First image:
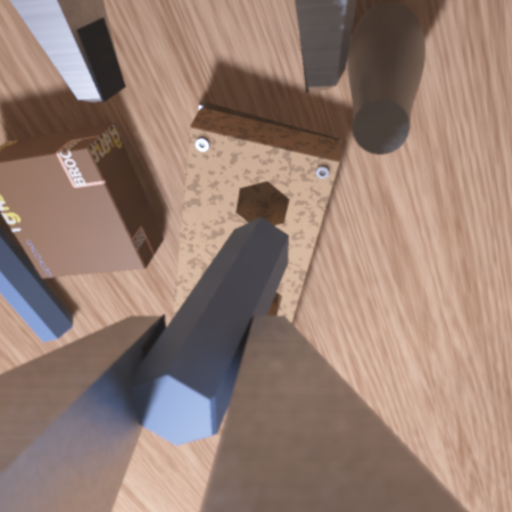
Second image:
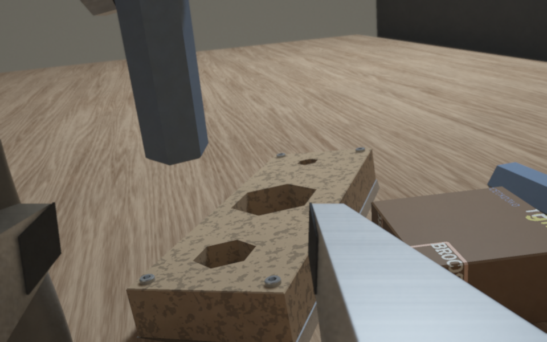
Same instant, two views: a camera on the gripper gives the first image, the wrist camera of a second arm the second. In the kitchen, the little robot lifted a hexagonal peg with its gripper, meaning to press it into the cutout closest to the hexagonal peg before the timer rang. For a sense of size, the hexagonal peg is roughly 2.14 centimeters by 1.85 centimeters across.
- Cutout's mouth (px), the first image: (262, 206)
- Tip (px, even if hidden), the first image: (261, 245)
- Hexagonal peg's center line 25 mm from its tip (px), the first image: (242, 281)
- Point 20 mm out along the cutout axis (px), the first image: (256, 233)
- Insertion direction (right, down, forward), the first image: [0.07, -0.64, 0.77]
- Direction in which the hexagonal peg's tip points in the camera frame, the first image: [0.18, -0.49, 0.85]
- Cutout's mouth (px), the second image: (224, 253)
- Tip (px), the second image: (178, 152)
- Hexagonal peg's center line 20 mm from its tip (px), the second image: (168, 94)
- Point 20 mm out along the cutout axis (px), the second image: (214, 202)
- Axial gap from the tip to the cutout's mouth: 43 mm
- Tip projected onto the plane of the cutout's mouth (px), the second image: (203, 268)
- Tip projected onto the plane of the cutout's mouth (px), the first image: (274, 183)
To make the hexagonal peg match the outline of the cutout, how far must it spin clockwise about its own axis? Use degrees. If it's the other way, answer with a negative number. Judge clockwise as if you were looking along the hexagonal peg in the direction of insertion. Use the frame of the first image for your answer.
11
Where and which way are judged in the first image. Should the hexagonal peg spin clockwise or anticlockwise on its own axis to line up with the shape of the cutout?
Clockwise
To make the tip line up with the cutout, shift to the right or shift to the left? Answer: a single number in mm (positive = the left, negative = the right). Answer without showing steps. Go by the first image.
3
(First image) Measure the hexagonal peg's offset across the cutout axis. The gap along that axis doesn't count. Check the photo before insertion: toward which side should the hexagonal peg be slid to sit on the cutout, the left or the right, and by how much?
The left, 3 mm
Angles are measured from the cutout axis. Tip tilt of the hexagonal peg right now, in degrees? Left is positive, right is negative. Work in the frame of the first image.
-8°
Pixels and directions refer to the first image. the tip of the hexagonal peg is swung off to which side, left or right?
right
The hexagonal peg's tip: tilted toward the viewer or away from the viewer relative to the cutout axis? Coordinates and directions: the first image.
Away
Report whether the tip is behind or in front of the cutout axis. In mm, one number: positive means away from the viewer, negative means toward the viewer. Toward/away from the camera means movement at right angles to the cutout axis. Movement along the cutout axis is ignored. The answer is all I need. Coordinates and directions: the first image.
-12
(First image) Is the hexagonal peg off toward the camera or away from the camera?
toward the camera
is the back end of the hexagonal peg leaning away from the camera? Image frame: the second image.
no
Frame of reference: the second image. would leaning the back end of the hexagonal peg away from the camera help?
yes
